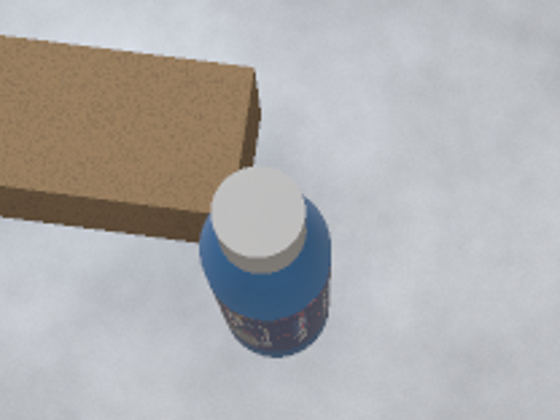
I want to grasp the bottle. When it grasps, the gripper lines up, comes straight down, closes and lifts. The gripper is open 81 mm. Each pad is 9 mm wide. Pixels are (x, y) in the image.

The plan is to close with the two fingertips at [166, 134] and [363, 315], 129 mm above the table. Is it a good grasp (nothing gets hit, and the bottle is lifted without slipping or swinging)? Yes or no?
Yes
